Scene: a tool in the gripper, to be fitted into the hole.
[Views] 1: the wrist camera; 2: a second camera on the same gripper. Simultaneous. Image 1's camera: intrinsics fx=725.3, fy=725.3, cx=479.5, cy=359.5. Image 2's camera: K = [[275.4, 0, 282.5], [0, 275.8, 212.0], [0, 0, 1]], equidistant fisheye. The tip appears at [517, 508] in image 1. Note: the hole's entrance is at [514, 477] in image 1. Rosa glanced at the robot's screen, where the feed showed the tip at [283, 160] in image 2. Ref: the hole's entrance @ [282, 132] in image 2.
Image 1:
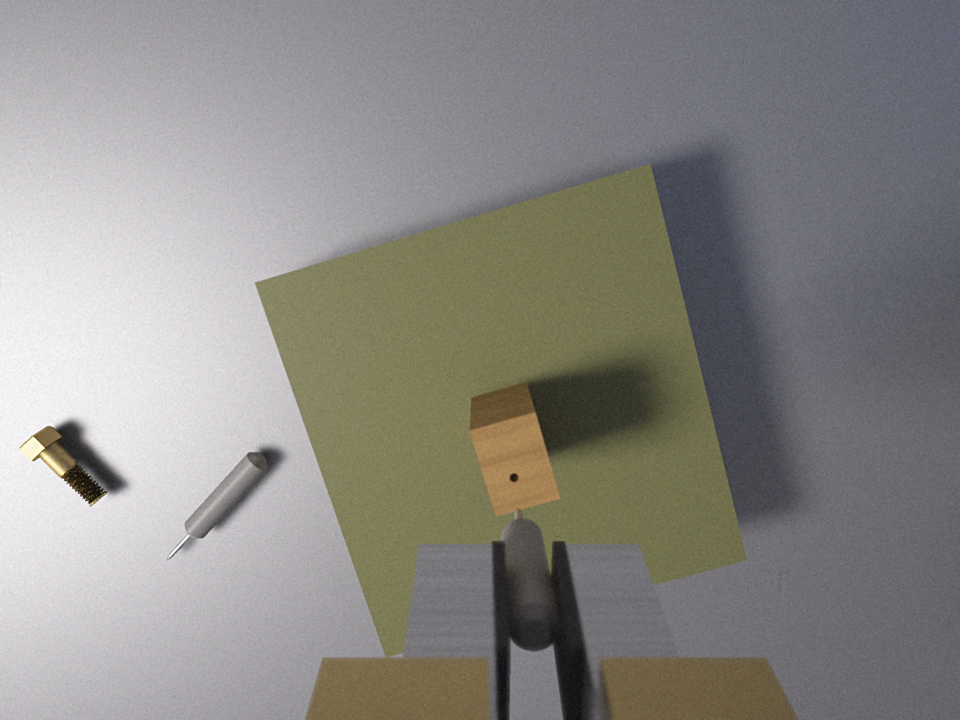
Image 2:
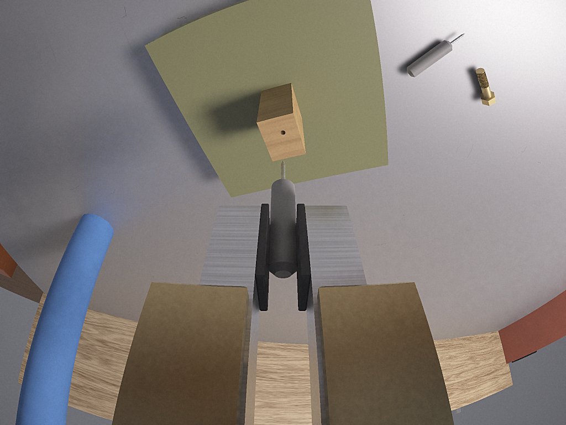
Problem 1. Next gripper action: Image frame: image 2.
It's lined up and straight, so guide it straight in.

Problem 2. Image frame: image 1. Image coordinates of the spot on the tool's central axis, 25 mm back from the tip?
[524, 554]

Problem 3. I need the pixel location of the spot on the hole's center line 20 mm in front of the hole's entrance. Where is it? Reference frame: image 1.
[517, 505]

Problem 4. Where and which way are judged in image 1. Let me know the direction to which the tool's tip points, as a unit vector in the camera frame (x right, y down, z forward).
[0.00, -0.18, 0.98]

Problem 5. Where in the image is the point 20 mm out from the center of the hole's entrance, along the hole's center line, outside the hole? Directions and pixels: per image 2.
[282, 156]

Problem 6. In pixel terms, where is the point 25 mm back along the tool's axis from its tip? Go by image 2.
[283, 202]

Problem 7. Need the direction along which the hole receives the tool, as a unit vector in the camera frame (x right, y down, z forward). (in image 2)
[0.00, -0.76, 0.66]

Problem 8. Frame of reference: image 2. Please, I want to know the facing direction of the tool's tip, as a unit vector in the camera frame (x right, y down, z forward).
[0.00, -0.75, 0.66]

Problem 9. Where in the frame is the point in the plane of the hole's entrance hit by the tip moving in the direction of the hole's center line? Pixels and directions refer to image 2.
[283, 133]

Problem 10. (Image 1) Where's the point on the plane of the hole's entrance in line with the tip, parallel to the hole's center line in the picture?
[513, 476]

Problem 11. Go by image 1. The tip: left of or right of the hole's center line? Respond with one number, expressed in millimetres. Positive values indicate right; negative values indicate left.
0
